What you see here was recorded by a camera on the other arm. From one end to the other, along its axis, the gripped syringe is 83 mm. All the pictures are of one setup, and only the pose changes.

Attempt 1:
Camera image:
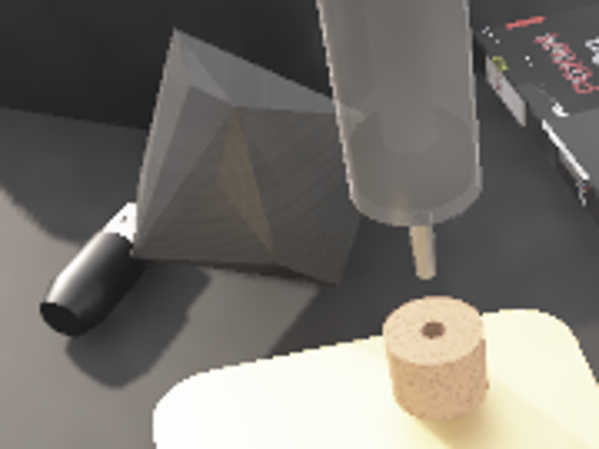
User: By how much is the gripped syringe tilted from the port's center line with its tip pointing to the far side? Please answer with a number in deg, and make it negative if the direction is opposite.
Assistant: 0

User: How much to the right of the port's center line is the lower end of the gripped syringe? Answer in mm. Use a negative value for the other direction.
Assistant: 0.0

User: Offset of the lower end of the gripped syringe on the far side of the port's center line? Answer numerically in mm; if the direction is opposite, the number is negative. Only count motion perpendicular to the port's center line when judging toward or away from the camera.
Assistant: 0.0

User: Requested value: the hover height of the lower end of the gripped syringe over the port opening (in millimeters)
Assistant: 11.8 mm

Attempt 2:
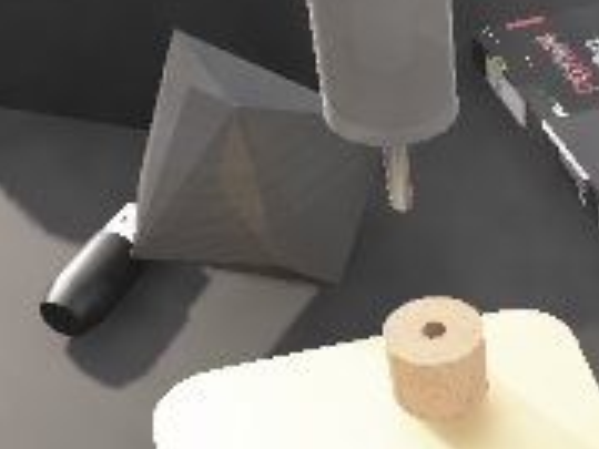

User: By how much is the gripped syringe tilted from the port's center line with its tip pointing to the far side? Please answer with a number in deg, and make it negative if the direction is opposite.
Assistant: -2

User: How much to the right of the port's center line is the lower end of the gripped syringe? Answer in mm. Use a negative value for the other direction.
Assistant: -2.6

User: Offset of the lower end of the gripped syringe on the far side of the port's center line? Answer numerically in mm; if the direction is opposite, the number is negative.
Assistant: 7.0

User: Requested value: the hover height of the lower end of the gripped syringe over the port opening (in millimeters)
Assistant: 19.8 mm

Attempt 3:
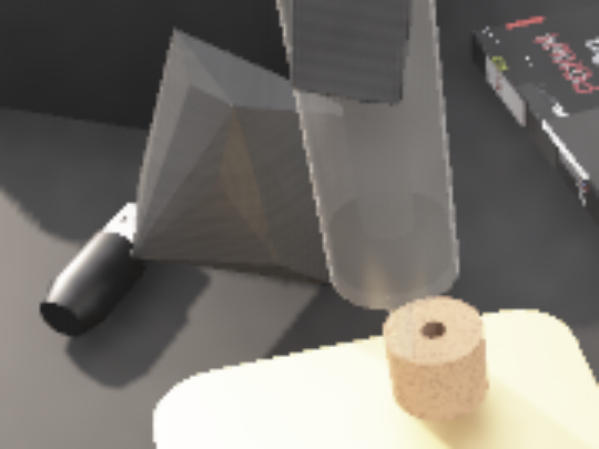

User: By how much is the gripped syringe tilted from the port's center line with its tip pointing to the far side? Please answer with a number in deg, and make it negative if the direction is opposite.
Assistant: -2

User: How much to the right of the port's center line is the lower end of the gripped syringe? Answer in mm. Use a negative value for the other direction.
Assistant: -4.7

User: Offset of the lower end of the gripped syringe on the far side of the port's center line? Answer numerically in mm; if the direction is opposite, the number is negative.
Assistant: -6.3

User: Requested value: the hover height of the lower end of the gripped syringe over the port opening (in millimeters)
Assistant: 1.9 mm

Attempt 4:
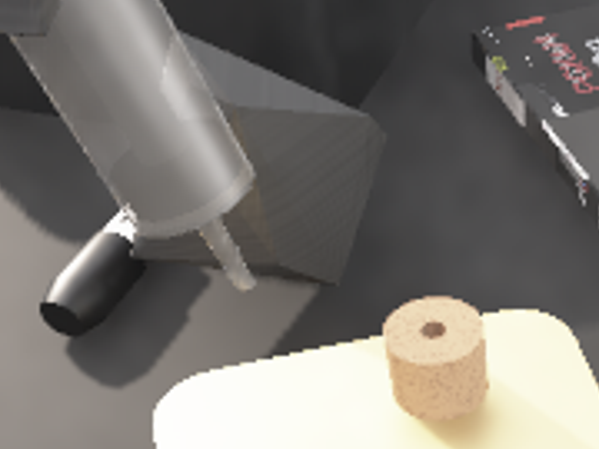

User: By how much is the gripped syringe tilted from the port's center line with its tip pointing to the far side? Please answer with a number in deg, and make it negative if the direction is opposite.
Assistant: -9

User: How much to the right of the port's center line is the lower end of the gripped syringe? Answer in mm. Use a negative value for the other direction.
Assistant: -27.7

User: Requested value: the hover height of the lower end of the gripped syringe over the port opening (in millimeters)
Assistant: 11.4 mm
